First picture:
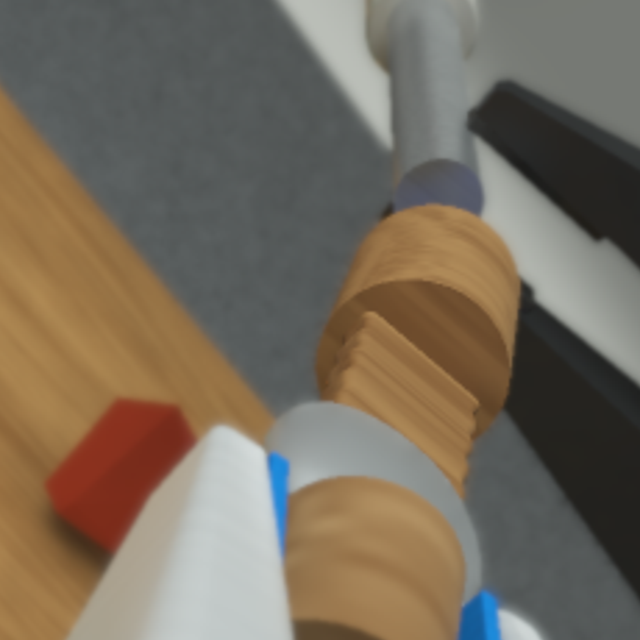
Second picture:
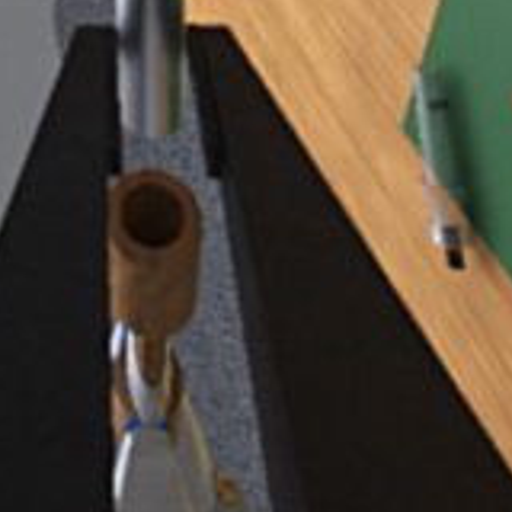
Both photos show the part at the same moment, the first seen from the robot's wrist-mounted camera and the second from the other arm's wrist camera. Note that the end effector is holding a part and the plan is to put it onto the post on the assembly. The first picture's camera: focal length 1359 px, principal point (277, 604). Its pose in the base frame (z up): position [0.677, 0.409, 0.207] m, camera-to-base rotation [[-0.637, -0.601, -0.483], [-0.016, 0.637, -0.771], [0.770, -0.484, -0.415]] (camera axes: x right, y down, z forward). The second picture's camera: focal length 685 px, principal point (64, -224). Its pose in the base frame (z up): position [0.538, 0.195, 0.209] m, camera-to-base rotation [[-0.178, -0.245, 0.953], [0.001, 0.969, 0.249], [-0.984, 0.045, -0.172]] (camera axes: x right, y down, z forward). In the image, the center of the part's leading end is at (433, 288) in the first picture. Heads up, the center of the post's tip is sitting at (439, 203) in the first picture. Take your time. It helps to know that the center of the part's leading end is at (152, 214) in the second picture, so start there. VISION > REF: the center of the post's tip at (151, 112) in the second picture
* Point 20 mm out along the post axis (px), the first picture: (448, 294)
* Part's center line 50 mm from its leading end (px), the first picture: (359, 569)
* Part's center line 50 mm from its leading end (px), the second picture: (148, 377)
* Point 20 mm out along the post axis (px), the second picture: (152, 219)
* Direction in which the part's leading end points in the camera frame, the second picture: [-0.04, -0.90, -0.43]
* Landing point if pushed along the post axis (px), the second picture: (151, 103)
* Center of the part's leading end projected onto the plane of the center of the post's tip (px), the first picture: (425, 192)
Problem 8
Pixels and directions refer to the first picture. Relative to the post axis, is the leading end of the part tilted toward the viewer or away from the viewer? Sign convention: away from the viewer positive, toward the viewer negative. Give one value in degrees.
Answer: 8
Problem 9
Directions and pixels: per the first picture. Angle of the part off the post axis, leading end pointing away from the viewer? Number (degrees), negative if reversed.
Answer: 8
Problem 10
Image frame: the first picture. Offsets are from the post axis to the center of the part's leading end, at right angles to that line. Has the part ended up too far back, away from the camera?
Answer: No
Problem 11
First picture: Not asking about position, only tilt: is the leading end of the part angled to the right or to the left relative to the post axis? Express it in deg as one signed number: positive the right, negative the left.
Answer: 7
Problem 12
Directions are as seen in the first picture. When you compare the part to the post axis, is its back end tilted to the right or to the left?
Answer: Left
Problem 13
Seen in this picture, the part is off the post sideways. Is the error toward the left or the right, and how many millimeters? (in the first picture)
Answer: Toward the left, 1 mm
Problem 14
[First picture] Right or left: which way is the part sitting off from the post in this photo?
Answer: left
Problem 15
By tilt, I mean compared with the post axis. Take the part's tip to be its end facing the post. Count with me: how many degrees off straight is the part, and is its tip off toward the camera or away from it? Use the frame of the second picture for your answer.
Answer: 11 degrees, toward the camera.
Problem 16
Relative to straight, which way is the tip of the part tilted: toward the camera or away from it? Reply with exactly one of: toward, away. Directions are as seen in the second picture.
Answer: toward
